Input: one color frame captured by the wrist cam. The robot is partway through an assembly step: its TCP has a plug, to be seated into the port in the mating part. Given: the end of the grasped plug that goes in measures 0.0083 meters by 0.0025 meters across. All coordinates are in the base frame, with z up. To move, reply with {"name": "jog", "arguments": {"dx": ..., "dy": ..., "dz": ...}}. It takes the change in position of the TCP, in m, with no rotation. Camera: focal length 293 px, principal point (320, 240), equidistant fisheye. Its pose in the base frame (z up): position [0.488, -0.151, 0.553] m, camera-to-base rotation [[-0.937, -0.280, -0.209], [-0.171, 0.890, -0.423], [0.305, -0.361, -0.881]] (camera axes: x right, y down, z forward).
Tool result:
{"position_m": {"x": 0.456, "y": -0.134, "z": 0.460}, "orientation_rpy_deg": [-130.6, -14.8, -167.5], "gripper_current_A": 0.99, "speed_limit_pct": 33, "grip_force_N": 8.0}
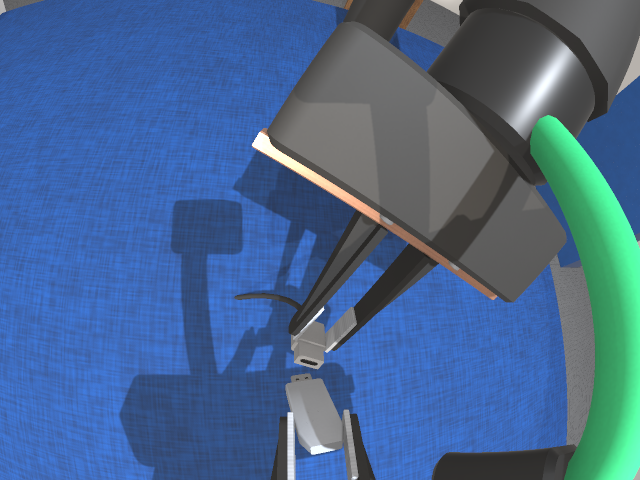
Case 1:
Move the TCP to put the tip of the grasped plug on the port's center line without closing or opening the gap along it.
{"name": "jog", "arguments": {"dx": -0.005, "dy": 0.003, "dz": -0.003}}
